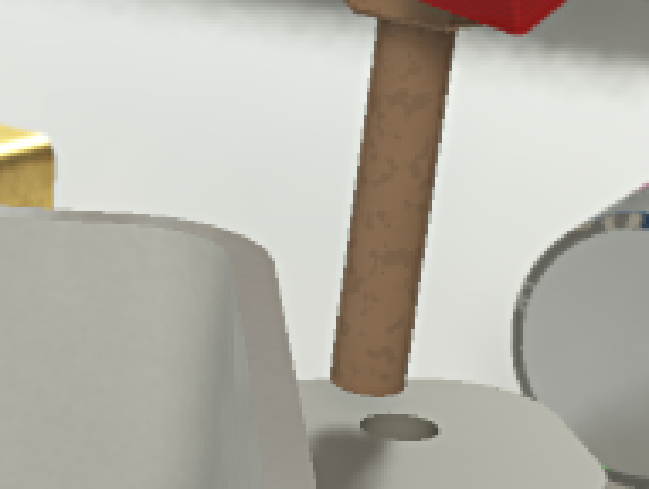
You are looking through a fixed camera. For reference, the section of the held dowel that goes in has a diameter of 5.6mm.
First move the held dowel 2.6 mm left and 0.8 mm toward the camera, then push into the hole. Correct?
Not yet. That move goes the wrong way. Swing the held dowel's upper end 3° left and 3° away from the camera, pivoting on its tip. Shift the held dowel 2.6 mm right and 0.8 mm toward the camera. Then slide it straight in.
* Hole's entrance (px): (399, 427)
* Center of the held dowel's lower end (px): (367, 381)
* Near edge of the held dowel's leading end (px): (365, 395)
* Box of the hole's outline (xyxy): [360, 413, 439, 441]
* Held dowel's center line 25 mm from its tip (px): (413, 50)
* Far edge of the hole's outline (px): (400, 413)
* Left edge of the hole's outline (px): (359, 423)
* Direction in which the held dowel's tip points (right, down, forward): [-0.11, 0.93, 0.35]
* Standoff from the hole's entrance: 3.0 mm
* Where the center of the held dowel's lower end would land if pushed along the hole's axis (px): (363, 420)
